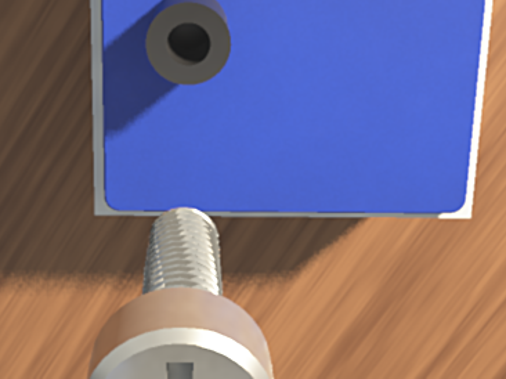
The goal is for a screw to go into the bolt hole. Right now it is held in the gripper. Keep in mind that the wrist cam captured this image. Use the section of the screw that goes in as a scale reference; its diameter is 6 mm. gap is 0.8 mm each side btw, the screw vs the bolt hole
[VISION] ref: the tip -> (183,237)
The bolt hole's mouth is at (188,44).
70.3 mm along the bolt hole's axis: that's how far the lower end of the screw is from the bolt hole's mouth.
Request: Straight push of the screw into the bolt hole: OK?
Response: Yes. It's lined up and straight, so guide it straight in.
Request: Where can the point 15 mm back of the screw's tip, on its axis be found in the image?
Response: (181,344)
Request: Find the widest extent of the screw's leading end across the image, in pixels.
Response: 68 px
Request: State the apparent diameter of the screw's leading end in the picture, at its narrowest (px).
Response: 62 px
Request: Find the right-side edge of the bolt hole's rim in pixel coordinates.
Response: (210,44)
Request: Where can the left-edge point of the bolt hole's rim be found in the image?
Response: (166,44)
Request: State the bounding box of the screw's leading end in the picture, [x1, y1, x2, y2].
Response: [149, 206, 217, 268]
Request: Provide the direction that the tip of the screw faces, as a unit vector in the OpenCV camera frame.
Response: [-0.01, -0.23, 0.97]
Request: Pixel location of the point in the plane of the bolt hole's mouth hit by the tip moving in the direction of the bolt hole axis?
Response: (188,45)
